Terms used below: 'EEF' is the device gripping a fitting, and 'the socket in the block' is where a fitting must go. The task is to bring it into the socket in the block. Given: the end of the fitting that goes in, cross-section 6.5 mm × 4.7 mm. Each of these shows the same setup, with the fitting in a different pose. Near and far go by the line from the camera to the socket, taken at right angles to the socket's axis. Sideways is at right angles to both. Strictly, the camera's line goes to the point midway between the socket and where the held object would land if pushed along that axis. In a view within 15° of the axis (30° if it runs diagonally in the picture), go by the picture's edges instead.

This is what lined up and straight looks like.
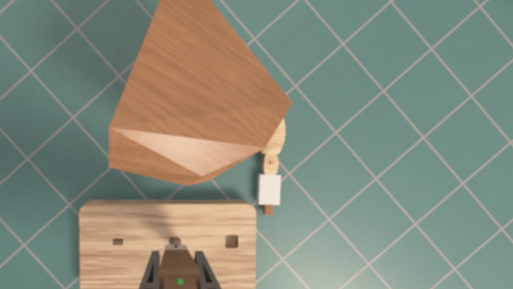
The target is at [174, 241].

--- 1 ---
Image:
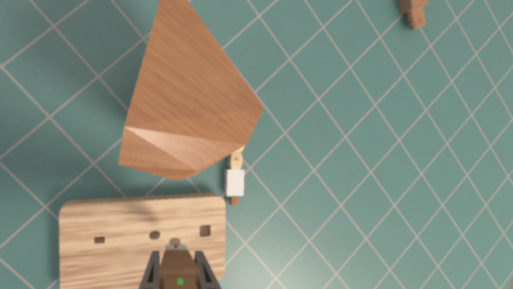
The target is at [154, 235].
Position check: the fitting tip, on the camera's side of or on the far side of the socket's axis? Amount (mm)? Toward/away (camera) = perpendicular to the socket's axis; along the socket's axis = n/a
Far side, 4.7 mm

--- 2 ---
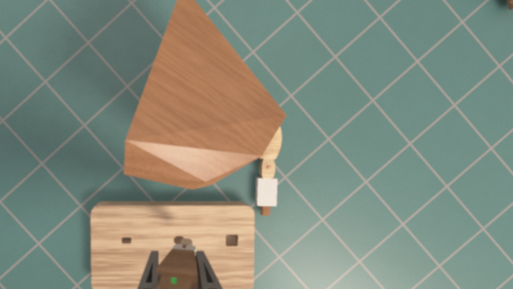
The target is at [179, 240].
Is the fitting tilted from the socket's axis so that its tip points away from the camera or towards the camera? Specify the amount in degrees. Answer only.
Away, 2°
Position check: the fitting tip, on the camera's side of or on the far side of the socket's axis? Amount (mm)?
Camera's side, 3.2 mm

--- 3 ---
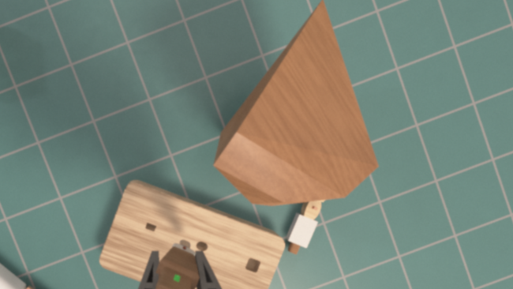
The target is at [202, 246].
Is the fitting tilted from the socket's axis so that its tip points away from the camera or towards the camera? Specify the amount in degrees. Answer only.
Away, 6°
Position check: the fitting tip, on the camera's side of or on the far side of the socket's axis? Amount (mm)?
Camera's side, 6.6 mm

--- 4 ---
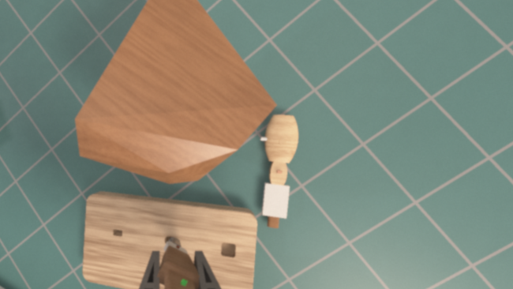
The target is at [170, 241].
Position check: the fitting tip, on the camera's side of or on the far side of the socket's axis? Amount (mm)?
Camera's side, 1.4 mm

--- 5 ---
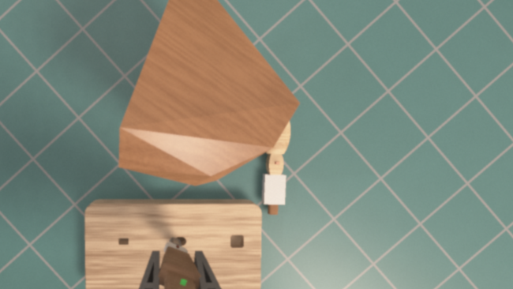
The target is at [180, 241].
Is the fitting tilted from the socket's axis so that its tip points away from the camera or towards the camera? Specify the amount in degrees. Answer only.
0°
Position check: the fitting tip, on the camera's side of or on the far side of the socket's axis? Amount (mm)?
Camera's side, 0.5 mm

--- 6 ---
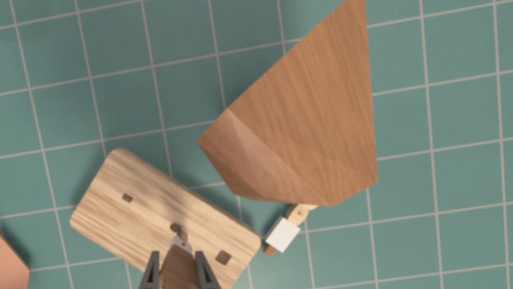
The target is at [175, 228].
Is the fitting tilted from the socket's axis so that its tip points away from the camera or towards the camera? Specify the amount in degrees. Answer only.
Towards, 8°
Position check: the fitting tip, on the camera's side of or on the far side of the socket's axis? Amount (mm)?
Far side, 3.1 mm
